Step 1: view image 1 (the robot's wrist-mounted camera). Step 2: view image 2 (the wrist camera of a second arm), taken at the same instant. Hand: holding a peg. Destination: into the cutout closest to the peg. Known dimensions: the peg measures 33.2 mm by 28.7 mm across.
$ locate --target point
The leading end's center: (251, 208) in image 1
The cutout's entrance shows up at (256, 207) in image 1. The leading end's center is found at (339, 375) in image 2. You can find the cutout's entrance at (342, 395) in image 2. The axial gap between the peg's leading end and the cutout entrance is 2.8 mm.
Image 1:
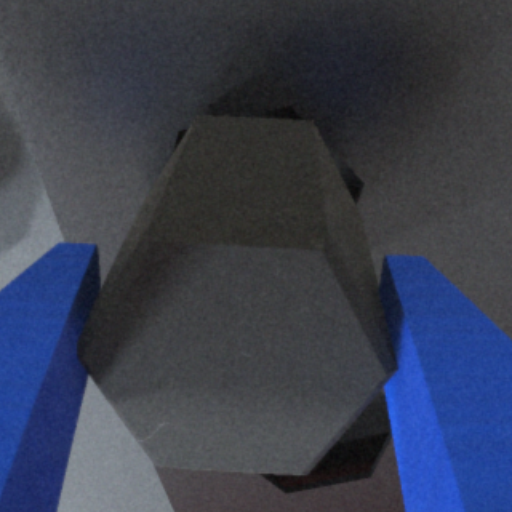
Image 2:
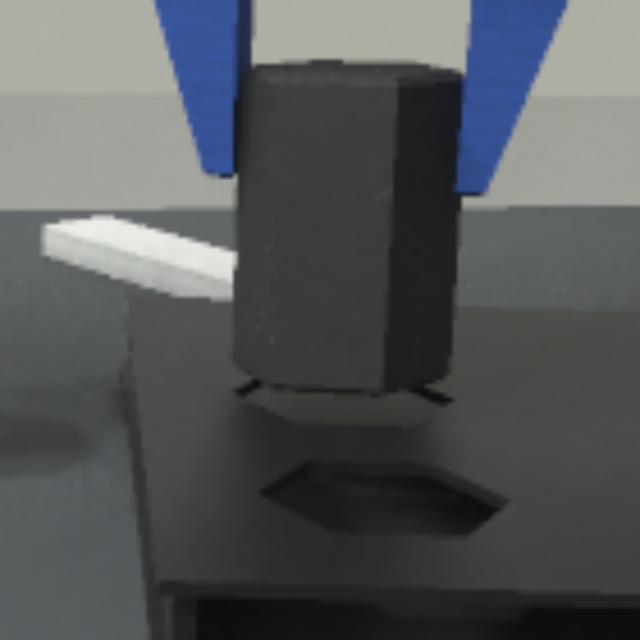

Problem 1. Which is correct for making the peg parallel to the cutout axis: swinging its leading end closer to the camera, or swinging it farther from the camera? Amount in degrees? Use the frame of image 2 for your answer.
Farther, 4°
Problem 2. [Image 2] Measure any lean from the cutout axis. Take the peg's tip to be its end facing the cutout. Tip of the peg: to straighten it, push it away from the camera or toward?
Away
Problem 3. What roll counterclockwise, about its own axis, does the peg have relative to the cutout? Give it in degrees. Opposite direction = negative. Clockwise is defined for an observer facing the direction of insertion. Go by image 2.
-16
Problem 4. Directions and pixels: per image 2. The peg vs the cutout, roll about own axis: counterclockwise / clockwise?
Clockwise
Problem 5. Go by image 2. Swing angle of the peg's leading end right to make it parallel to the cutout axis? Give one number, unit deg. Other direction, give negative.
-2
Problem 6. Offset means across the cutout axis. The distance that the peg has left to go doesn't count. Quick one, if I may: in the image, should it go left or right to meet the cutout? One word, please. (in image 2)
right
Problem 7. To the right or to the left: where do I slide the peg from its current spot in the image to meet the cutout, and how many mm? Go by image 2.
To the right, 0.8 mm
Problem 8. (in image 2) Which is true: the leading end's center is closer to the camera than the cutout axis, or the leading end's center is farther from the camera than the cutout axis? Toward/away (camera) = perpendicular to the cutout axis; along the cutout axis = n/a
Farther
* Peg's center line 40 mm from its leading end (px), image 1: (236, 344)
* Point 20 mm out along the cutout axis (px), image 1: (258, 269)
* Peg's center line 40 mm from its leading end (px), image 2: (351, 101)
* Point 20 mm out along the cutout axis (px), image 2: (354, 263)
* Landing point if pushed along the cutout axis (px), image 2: (337, 393)
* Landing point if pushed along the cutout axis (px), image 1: (251, 201)
